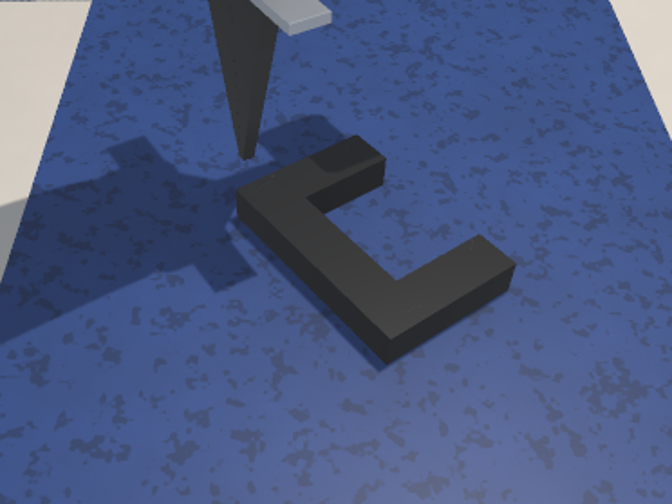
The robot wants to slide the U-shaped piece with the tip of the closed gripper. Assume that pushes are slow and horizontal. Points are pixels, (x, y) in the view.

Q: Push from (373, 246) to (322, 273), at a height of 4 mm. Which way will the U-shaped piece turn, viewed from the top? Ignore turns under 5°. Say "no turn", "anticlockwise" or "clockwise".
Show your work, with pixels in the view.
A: In the view, it goes mostly left.
The center of mass is at (357, 245). Projected to the push's height, it's at (356, 253).
The push's line passes through the center of mass.
Pushing left, through the center of mass, slides it with almost no turn.
Answer: no turn
